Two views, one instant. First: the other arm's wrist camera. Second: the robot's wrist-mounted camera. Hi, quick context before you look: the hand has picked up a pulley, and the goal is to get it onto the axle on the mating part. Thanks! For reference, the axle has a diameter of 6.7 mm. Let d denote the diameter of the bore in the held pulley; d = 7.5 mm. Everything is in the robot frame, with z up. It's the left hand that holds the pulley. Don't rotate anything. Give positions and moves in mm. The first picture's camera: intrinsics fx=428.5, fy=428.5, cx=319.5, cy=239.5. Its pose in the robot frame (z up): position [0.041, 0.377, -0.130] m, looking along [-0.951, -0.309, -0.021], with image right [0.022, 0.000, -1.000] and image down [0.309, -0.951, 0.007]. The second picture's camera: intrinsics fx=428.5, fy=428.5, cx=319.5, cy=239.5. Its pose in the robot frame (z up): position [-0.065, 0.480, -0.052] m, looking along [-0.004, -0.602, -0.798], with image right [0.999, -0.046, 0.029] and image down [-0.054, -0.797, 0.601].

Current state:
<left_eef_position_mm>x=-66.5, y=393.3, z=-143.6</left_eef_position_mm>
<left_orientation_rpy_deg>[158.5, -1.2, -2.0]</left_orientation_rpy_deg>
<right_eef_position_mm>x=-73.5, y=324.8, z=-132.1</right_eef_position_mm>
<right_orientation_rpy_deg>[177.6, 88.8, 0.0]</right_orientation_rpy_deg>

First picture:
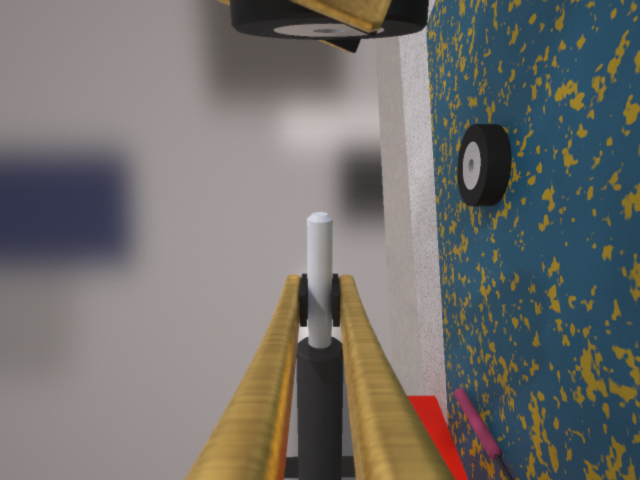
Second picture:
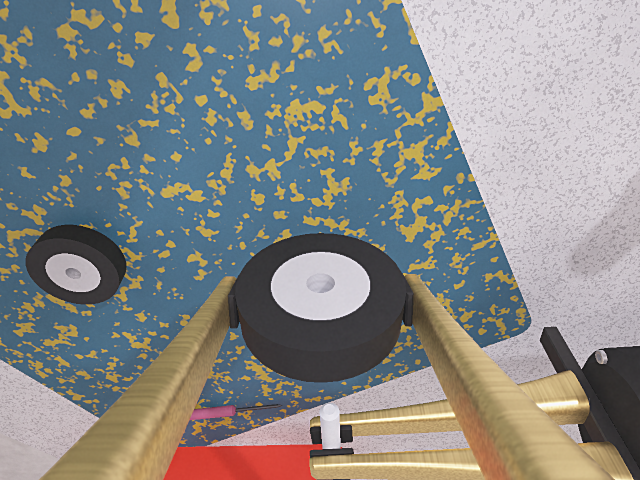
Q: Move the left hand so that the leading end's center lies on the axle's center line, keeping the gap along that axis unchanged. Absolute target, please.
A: x=-65.7, y=393.3, z=-141.5
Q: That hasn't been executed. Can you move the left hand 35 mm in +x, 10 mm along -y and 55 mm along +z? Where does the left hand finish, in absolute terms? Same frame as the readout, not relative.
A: x=-31.5, y=383.3, z=-88.6
